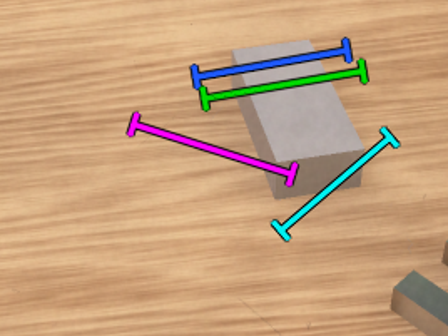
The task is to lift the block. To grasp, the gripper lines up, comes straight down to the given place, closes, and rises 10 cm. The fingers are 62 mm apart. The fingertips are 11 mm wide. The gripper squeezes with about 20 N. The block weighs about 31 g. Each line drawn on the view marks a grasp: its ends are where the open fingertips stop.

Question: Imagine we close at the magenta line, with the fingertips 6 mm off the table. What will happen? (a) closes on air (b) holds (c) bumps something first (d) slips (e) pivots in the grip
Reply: c
